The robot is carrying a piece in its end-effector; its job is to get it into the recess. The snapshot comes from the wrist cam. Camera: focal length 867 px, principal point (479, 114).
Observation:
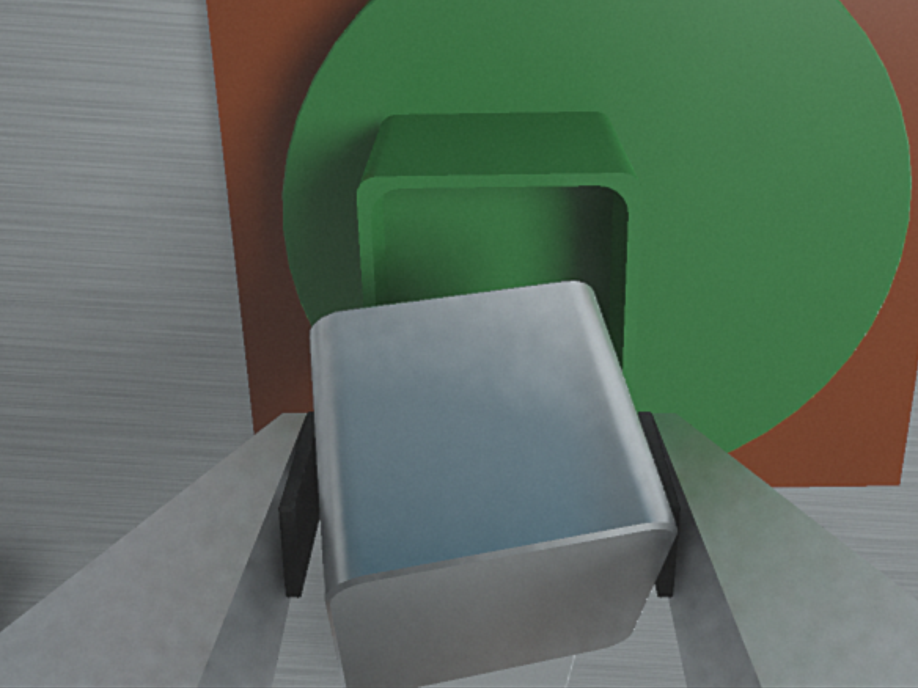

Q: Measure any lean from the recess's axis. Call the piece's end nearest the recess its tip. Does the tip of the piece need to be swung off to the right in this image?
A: Yes.

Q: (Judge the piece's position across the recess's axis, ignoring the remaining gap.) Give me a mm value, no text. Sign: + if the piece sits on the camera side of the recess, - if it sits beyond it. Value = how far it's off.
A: -6

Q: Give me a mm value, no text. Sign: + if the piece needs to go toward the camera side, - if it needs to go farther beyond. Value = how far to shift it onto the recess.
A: 6

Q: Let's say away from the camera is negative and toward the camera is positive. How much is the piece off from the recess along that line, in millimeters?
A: -6 mm

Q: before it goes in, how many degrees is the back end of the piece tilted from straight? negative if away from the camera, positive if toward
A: -24.8°

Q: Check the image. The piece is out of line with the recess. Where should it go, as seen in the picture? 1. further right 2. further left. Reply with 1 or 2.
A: 1

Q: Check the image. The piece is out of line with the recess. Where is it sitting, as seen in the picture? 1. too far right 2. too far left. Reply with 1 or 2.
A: 2
